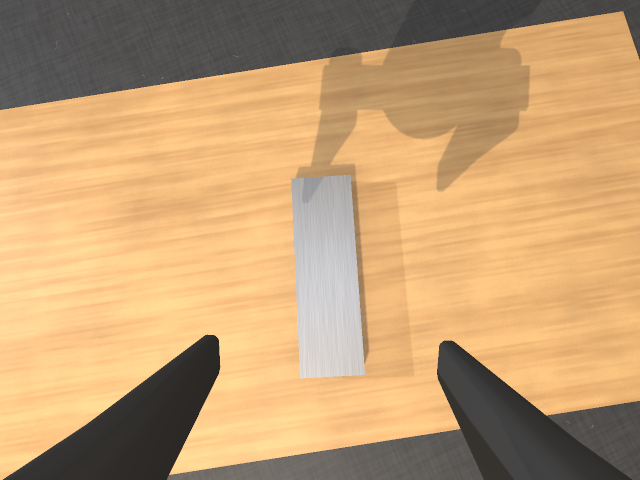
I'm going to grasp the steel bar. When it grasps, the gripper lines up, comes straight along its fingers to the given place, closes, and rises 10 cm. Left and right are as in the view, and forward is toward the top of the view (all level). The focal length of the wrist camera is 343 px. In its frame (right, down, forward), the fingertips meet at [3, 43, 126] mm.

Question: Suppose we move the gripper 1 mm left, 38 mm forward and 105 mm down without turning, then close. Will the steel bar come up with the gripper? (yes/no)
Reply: yes

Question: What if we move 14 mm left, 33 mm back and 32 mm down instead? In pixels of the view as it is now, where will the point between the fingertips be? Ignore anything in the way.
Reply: [296, 420]

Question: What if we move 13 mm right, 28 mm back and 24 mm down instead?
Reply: [359, 415]

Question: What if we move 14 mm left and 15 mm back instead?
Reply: [289, 399]

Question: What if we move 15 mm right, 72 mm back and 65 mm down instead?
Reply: [358, 479]
